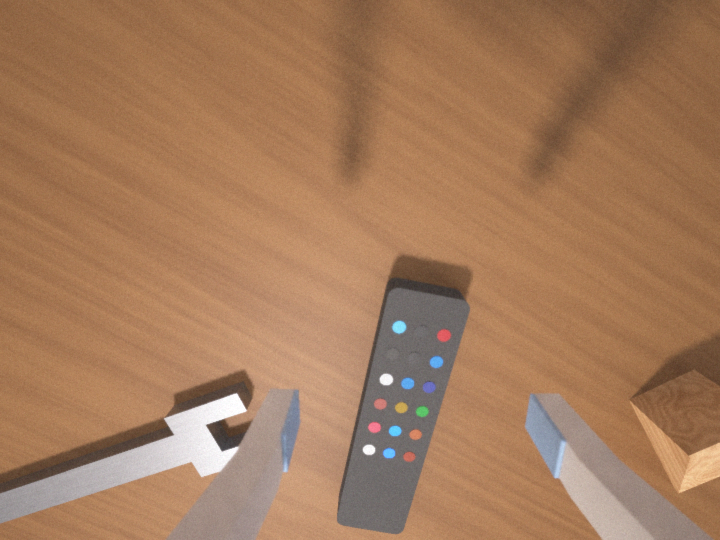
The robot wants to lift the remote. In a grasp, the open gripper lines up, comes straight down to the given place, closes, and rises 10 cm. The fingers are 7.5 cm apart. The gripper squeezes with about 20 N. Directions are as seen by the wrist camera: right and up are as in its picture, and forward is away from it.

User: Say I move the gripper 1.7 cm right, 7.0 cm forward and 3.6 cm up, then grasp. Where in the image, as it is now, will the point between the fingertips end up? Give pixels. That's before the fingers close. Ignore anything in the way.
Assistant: (425, 287)

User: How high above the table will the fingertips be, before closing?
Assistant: 1.2 cm

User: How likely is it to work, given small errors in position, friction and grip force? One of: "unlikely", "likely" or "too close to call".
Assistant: unlikely
